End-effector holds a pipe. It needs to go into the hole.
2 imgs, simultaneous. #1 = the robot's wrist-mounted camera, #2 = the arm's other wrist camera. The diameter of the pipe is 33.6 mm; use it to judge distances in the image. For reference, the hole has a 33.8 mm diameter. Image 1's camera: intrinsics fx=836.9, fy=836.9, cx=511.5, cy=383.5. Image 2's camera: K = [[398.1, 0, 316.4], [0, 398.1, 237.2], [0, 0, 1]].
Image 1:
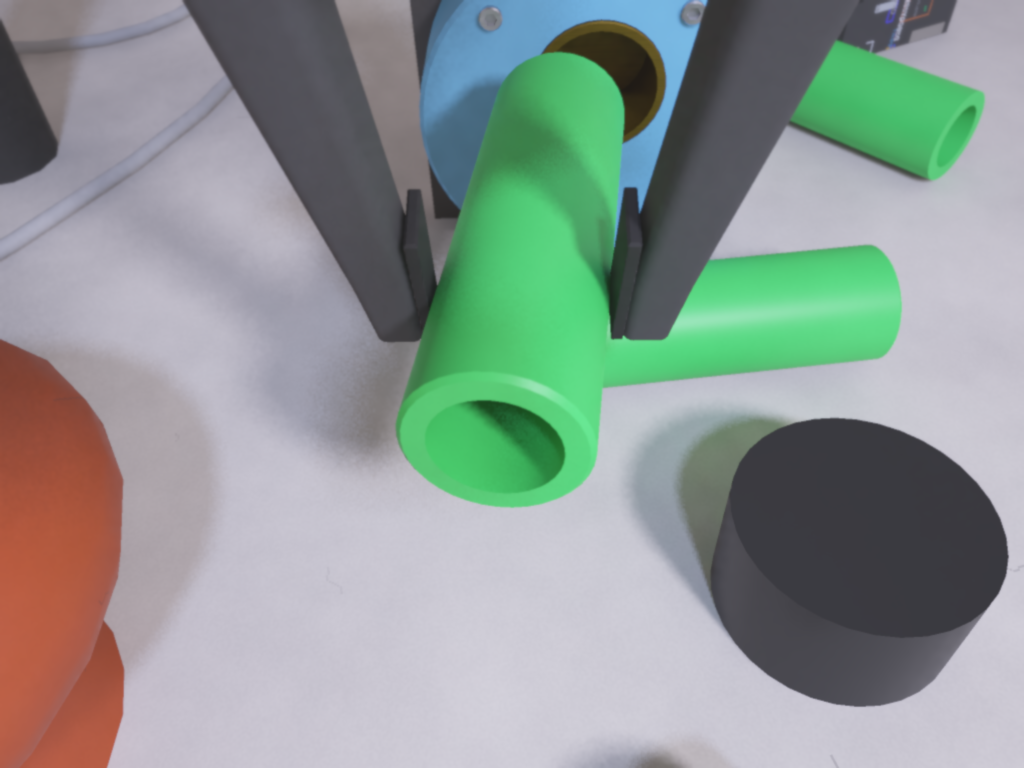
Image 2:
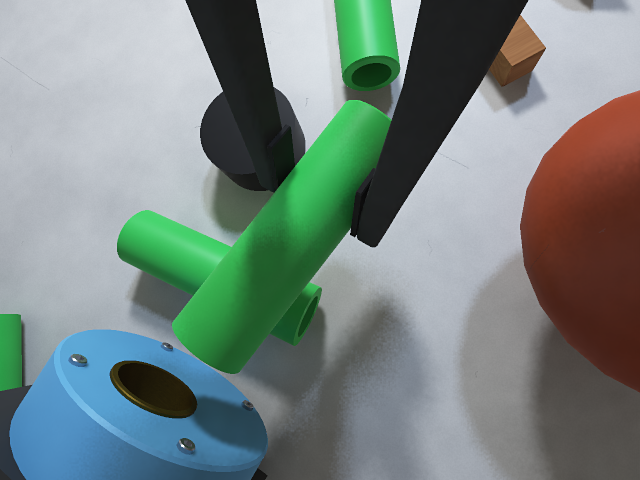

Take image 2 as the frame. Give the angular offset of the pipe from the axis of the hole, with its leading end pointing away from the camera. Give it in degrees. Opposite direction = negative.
3
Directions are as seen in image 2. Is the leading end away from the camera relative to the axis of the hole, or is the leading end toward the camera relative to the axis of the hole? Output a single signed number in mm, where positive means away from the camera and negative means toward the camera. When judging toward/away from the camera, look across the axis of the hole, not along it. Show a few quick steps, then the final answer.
Image 2: leading end at [207, 345], hole at [156, 385]
Image 1: leading end at [558, 116], hole at [598, 89]
Let g be the gap along the axis, d the offset away from image 2's camera, and s the offset to the right in image 2
s ≈ 9.2 mm
In image 2 it looks 21.3 mm out along the axis: 0.92 g + 0.39 d - 0.01 s = 21.3
In image 1 it looks 4.5 mm out along the axis: 0.45 g + 0.88 d + 0.16 s = 4.5
Solving: g = 27.8 mm, d = -10.8 mm
Answer: -10.8
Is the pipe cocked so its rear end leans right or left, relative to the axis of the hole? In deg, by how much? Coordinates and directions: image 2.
right, 7°
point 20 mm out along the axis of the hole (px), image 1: [603, 124]
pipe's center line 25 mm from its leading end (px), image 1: [548, 167]
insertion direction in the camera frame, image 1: [0.00, -0.72, 0.70]
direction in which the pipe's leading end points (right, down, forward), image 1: [0.13, -0.70, 0.70]
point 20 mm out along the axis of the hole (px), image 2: [182, 344]
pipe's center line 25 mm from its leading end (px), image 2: [246, 296]
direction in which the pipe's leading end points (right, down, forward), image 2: [-0.61, 0.79, -0.04]
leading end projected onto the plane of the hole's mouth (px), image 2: [170, 406]
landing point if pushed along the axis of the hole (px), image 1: [555, 67]
